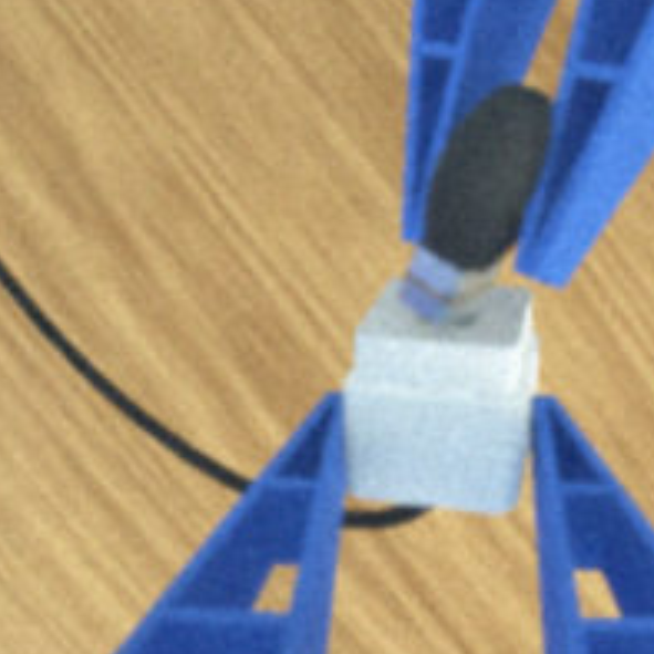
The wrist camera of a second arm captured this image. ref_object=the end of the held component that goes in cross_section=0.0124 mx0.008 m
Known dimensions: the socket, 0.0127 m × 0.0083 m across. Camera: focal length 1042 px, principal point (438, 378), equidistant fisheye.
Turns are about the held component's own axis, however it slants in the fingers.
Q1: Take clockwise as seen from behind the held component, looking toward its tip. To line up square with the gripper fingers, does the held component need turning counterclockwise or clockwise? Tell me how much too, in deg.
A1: Clockwise, 11 deg
